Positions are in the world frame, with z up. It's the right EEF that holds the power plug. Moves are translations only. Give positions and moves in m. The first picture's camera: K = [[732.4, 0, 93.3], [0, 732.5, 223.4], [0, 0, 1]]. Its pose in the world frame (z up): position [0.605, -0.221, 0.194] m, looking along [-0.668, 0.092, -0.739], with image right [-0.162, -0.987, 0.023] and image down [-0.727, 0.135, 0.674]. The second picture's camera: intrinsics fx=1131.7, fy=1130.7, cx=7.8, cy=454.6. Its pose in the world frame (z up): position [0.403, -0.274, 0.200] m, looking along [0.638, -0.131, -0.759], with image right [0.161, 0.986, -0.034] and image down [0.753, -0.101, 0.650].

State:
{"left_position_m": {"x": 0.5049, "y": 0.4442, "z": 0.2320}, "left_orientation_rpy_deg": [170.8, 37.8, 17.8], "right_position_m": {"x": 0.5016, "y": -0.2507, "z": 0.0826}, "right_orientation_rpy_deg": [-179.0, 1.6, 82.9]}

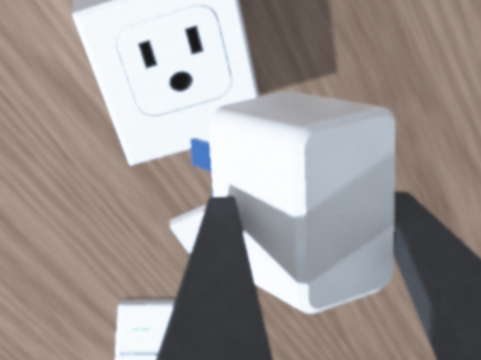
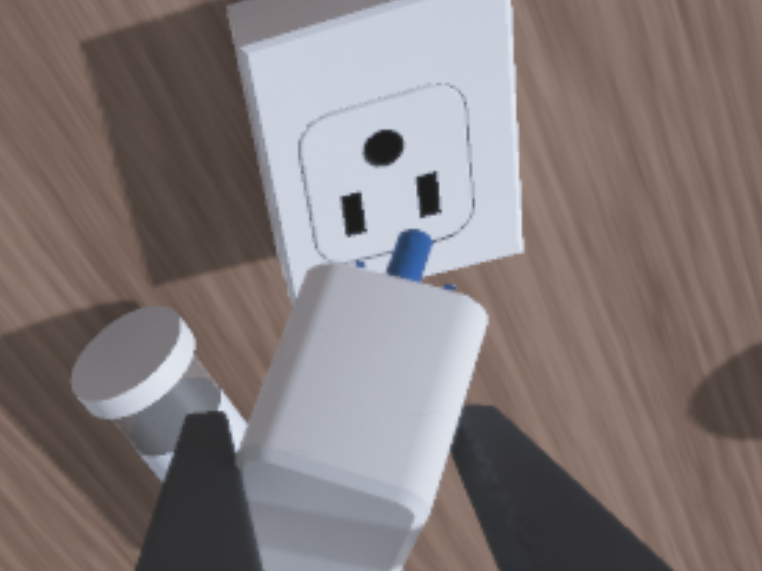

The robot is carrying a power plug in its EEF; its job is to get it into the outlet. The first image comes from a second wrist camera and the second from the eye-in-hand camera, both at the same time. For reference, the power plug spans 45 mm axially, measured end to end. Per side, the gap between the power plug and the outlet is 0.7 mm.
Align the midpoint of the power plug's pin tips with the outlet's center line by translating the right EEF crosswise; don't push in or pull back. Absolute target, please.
{"x": 0.5084, "y": -0.2452, "z": 0.0826}
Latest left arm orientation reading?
[170.8, 37.8, 17.8]
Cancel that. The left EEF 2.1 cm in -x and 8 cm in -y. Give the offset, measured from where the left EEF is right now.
{"x": -0.0210, "y": -0.0800, "z": 0.0000}
